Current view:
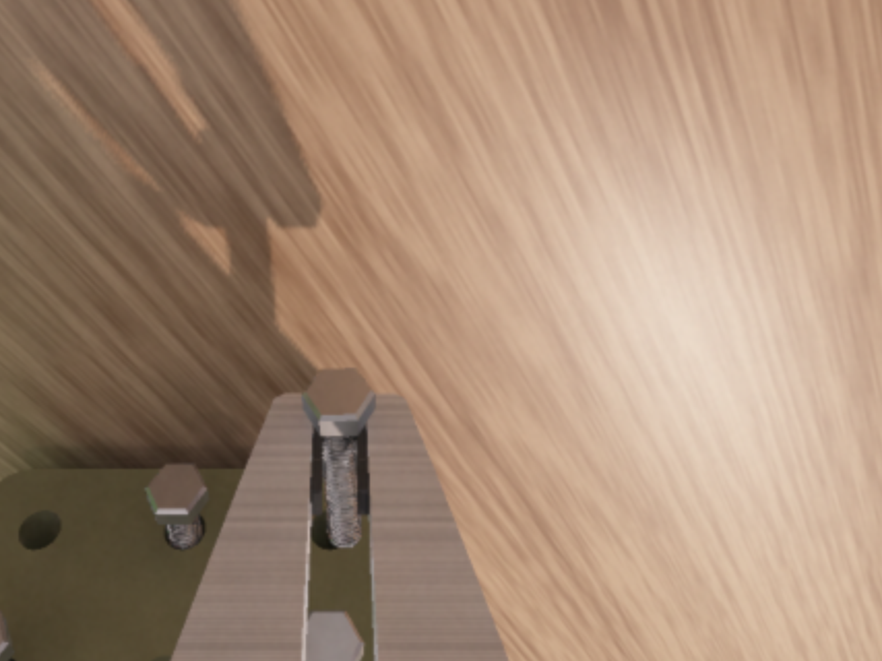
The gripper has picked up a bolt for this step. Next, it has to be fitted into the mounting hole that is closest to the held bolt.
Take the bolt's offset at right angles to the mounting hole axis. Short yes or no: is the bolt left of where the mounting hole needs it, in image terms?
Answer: No
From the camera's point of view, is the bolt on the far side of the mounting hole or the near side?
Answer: The near side
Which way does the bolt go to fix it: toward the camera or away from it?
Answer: Away from the camera, 4.9 mm.
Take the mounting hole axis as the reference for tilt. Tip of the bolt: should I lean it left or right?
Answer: Left.
